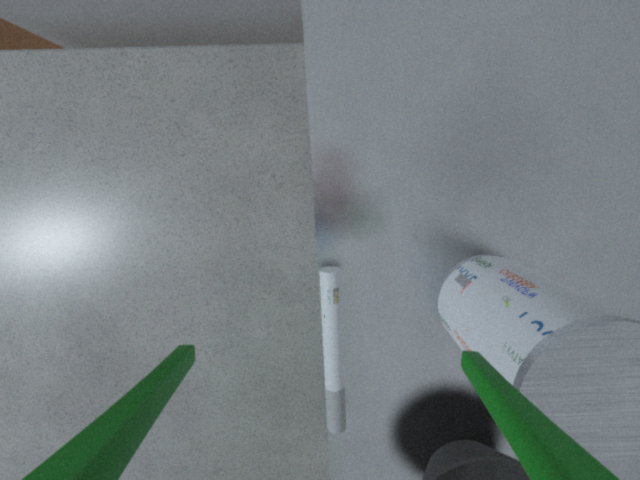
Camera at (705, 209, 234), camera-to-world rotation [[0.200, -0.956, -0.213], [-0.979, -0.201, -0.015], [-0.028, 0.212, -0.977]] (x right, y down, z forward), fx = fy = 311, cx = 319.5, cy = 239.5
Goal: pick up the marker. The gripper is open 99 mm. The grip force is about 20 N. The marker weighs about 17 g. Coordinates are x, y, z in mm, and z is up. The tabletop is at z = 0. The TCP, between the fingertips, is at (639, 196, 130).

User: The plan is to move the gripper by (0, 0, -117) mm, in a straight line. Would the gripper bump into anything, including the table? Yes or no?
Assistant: No

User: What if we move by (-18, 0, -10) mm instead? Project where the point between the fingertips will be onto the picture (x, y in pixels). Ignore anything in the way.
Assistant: (318, 379)

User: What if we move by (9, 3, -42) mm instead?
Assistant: (325, 289)

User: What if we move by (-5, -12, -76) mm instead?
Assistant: (345, 295)

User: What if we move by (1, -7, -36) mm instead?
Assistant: (341, 314)

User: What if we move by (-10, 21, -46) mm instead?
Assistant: (284, 314)

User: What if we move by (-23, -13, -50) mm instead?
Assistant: (342, 344)

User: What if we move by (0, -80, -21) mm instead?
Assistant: (504, 364)
